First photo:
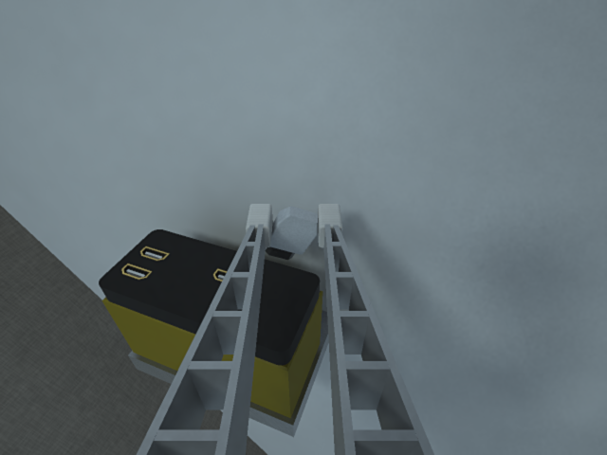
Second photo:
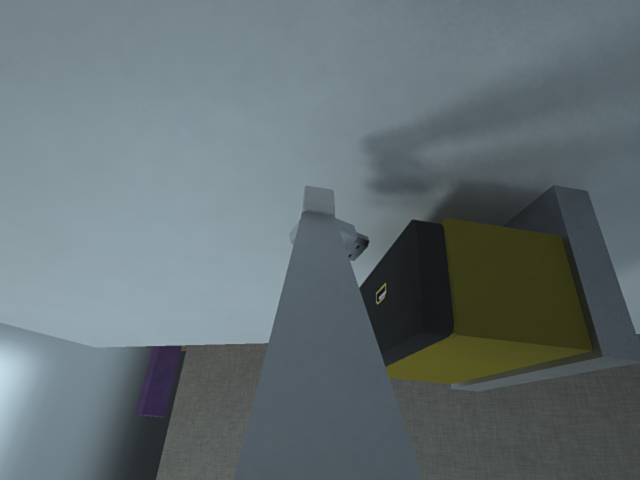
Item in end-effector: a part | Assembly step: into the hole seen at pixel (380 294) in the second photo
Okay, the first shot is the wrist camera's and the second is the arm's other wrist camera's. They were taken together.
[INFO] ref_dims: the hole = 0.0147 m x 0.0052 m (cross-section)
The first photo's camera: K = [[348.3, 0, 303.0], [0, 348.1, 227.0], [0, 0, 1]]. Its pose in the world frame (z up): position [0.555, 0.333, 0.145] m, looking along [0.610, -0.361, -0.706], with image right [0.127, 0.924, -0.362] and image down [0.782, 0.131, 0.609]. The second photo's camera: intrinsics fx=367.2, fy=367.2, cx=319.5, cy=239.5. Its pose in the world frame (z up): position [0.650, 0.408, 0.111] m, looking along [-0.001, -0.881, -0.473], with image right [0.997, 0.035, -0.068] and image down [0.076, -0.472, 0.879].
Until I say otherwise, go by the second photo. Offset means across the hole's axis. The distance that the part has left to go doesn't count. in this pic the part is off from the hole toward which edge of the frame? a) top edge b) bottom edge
a

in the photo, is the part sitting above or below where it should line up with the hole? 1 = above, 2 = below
1

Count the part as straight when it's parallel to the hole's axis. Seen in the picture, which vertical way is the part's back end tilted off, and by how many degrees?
Up, 8°

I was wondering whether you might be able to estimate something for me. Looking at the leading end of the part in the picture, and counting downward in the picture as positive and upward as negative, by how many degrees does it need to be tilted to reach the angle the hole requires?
-8°

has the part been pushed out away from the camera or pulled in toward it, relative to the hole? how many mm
pulled in toward the camera, 19.9 mm

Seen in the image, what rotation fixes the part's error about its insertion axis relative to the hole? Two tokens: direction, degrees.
clockwise 21

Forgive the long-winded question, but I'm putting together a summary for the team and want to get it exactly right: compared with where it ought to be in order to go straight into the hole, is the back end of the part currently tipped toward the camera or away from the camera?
Toward

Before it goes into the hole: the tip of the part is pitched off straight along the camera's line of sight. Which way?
Away from the lens

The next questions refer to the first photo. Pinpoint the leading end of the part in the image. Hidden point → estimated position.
[278, 254]

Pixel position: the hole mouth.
[227, 277]

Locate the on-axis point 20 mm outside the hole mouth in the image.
[221, 250]

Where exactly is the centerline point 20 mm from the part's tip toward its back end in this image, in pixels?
[293, 231]

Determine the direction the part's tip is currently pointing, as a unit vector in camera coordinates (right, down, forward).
[-0.38, 0.57, 0.73]

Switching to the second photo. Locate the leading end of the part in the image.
[360, 250]

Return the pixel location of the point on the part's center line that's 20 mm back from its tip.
[323, 237]

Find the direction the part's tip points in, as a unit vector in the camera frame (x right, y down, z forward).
[0.82, 0.29, 0.49]

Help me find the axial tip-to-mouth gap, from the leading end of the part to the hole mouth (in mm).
18.1

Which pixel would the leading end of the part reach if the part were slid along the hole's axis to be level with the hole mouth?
[398, 256]

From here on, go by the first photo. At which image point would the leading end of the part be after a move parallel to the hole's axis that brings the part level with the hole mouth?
[280, 278]
